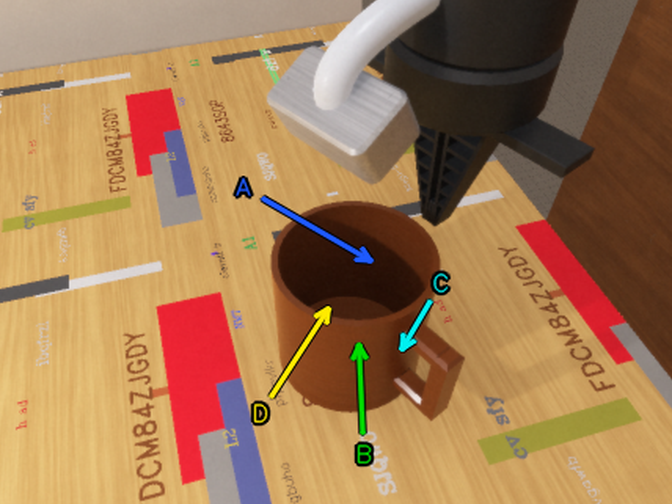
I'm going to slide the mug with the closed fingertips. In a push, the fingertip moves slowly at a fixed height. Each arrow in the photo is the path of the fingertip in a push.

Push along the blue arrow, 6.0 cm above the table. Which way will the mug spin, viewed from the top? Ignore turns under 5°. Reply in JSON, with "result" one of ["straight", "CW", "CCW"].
{"result": "CW"}
